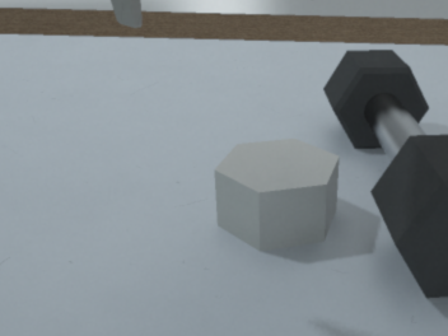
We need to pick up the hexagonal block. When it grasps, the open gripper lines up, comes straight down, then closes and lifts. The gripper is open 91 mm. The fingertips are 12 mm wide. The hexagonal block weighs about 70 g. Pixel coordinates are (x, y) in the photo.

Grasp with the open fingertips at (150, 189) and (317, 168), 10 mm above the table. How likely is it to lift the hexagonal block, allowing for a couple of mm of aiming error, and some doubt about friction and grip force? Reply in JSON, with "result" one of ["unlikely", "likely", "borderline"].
{"result": "borderline"}
